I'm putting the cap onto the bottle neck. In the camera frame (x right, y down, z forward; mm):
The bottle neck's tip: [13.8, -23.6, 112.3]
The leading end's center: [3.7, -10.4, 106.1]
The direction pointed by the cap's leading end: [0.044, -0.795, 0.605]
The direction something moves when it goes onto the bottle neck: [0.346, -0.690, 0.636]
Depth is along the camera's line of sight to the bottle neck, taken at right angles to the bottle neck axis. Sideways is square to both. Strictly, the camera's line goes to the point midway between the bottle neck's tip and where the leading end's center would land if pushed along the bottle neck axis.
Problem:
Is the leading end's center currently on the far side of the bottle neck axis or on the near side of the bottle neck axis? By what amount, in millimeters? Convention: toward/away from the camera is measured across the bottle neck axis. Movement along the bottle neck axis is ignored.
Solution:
Far side, 5.6 mm
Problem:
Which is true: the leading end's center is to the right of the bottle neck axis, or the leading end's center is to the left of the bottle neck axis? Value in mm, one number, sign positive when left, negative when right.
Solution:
+3.2
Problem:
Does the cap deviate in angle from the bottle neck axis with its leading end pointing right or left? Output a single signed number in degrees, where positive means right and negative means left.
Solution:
-18.5
